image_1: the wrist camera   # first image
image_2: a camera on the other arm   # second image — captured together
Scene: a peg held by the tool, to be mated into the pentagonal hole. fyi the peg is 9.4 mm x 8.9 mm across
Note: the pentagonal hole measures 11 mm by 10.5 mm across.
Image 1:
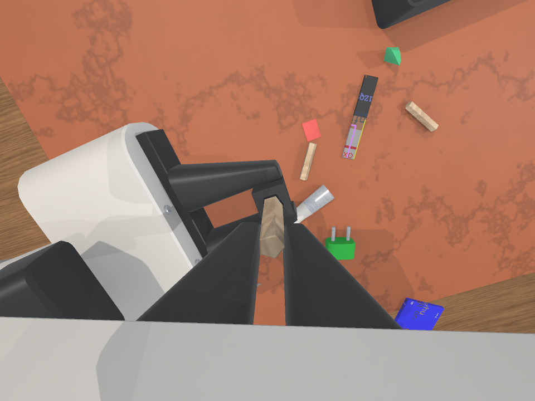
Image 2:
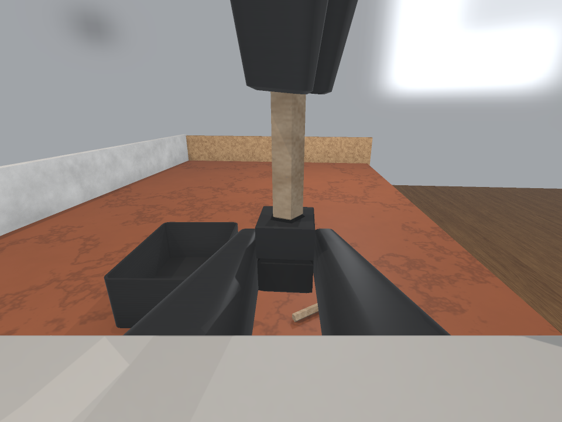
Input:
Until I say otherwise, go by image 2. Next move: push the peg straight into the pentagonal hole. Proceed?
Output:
Yes. It's lined up and straight, so push it straight in.
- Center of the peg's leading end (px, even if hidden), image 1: [272, 204]
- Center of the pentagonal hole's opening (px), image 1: [272, 204]
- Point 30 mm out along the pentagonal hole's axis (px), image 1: [271, 229]
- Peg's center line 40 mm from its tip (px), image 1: [271, 242]
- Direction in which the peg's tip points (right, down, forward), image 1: [0.01, -0.33, 0.95]
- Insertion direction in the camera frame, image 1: [0.01, -0.33, 0.95]
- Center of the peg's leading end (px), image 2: [286, 214]
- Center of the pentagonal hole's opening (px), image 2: [286, 215]
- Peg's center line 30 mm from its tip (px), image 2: [287, 111]
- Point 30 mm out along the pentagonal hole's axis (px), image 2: [287, 113]
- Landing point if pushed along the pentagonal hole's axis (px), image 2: [286, 215]
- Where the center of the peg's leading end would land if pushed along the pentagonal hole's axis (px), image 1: [272, 204]
